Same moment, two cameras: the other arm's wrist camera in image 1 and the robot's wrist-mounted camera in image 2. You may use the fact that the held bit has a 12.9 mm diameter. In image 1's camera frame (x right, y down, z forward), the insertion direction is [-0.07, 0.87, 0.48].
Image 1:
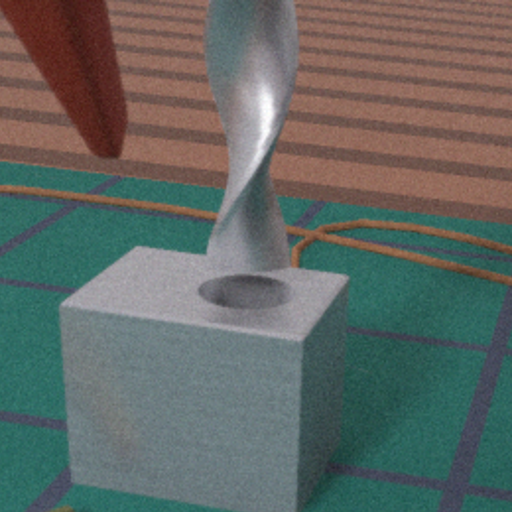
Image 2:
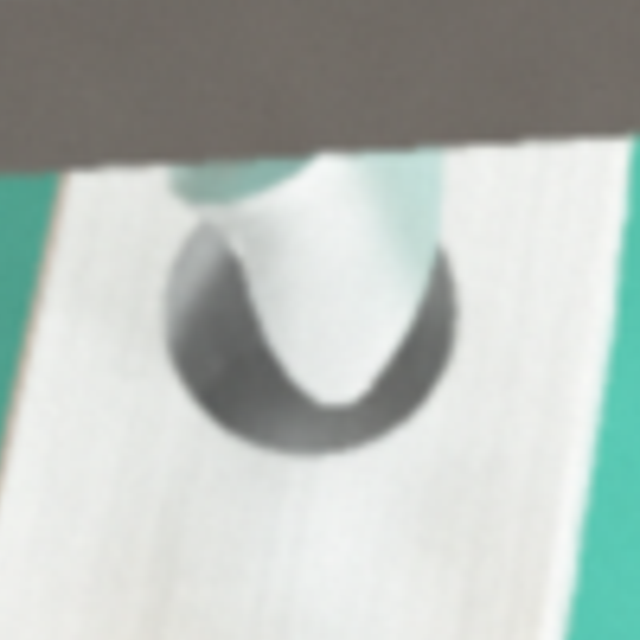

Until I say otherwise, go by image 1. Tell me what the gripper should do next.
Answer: It's lined up and straight, so slide it straight in.
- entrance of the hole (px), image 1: (246, 291)
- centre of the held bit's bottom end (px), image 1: (248, 265)
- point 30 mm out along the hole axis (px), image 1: (249, 83)
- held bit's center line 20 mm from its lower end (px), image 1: (250, 127)
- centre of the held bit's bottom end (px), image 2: (309, 279)
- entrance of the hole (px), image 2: (310, 311)
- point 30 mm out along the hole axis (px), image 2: (298, 68)
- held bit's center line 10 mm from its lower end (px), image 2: (305, 202)
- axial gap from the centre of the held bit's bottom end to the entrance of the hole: 4.0 mm
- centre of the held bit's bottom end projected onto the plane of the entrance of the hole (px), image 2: (310, 309)
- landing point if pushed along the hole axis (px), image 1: (247, 291)
